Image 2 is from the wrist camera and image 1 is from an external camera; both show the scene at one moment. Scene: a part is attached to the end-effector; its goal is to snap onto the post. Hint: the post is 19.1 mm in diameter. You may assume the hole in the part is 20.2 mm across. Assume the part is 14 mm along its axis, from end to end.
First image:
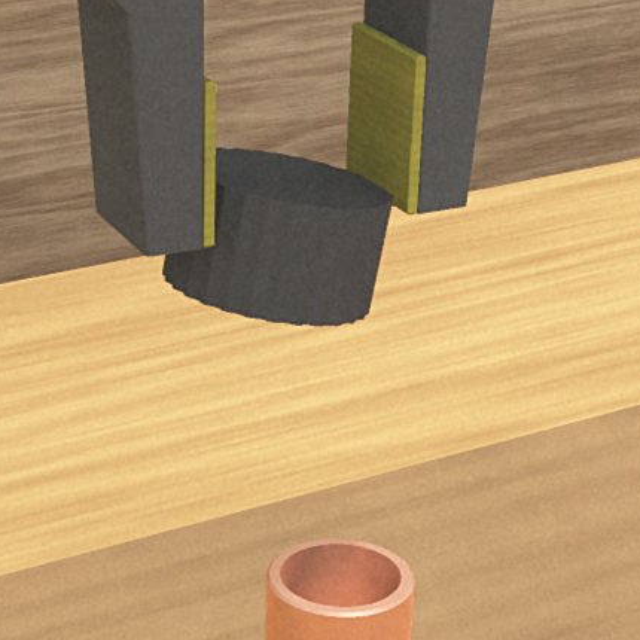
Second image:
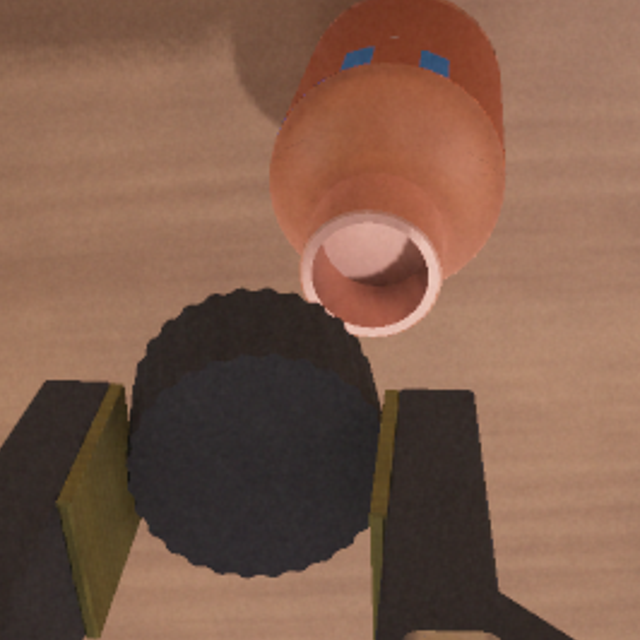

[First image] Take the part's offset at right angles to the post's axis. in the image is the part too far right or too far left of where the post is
too far left

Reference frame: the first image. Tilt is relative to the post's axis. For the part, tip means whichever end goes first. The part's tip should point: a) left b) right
b

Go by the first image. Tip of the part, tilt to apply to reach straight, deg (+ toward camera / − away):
-7°

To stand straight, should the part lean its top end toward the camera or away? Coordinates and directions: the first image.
toward

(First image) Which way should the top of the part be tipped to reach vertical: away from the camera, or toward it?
toward
